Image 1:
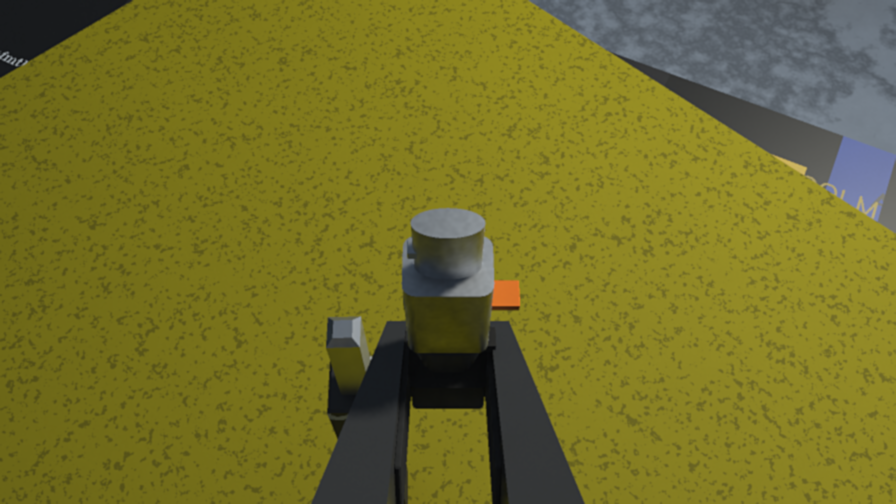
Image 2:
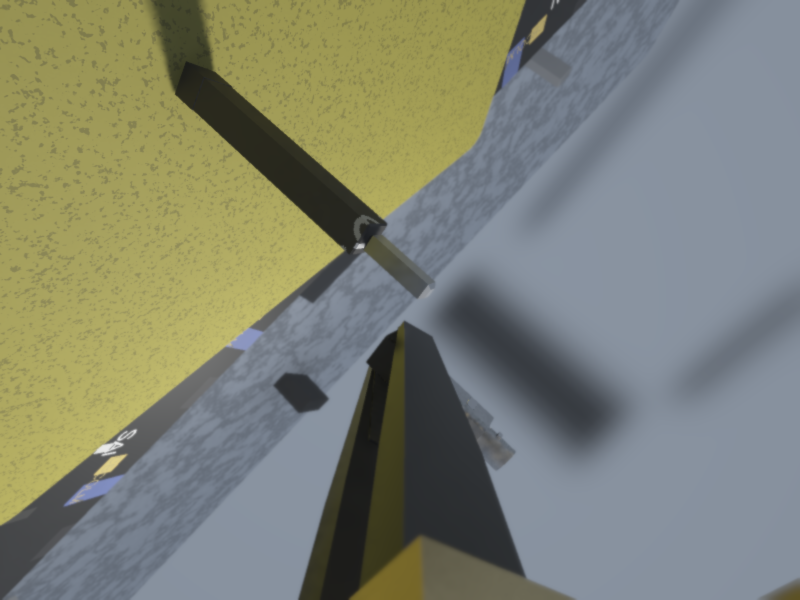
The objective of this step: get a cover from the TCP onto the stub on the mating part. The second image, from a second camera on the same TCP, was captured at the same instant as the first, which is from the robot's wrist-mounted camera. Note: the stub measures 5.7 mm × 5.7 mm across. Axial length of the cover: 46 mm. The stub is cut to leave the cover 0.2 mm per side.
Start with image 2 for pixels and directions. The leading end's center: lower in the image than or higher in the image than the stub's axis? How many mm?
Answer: 19.8 mm lower
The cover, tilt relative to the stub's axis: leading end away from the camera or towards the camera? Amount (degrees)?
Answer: 0 deg
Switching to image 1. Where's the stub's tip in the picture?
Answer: (342, 328)
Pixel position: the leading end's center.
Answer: (447, 375)
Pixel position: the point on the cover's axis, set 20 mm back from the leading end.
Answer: (447, 322)
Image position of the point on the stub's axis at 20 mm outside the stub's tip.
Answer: (326, 270)
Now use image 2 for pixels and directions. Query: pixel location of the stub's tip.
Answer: (429, 293)
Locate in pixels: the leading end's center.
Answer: (384, 343)
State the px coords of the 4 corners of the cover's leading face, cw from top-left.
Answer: (386, 334), (403, 325), (383, 352), (364, 362)
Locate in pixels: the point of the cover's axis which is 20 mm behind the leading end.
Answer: (435, 392)
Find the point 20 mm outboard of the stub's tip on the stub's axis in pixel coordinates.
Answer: (481, 339)
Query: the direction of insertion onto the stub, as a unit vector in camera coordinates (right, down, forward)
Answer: [-0.72, -0.66, 0.23]
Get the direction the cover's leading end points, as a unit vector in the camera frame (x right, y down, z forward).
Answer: [-0.72, -0.66, 0.23]
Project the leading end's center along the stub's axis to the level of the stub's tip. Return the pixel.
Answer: (383, 342)
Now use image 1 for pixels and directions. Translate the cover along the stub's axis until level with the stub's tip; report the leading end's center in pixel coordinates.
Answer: (447, 377)
